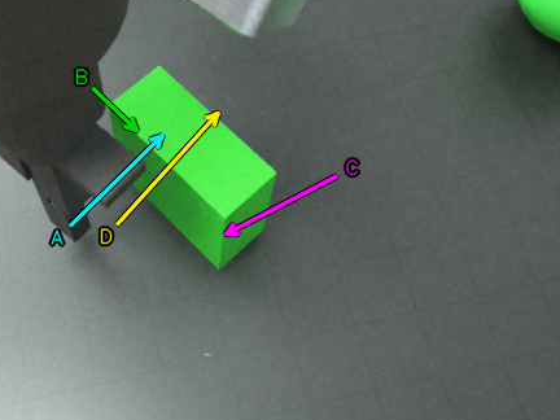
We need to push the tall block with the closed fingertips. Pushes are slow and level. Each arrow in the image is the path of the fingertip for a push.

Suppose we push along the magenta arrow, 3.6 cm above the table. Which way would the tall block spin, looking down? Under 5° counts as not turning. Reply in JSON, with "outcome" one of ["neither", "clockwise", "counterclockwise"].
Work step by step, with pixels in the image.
The push goes from (335, 176) to (226, 233).
In the image, it goes mostly left.
The center of mass is at (190, 172). Projected to the push's height, it's at (190, 165).
The push's line passes below the center of mass.
Pushing left, below the center of mass, turns it clockwise.
Answer: {"outcome": "clockwise"}
